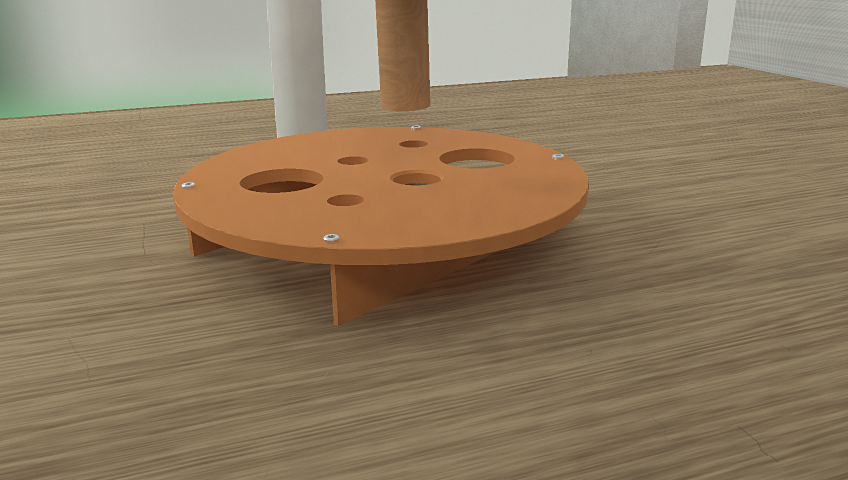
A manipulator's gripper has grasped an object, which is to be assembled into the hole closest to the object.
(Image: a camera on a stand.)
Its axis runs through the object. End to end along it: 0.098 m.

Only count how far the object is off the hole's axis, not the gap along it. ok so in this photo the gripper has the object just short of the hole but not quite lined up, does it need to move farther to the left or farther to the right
farther to the right
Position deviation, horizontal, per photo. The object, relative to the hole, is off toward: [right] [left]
Left
